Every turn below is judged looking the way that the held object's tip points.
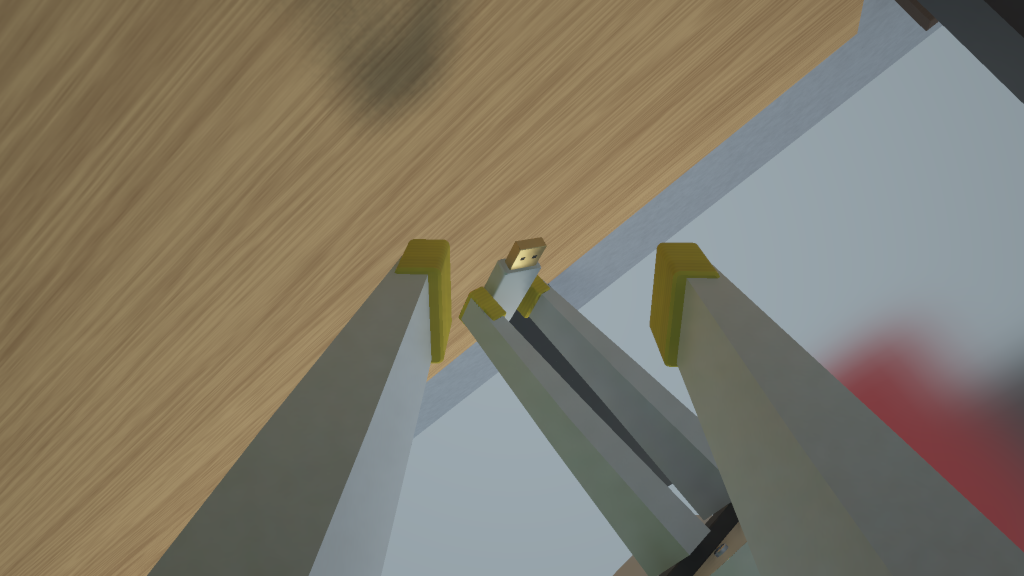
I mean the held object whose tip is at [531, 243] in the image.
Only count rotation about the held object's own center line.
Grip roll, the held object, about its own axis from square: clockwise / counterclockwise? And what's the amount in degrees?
Counterclockwise, 15°

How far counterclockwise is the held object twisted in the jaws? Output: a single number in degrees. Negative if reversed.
15
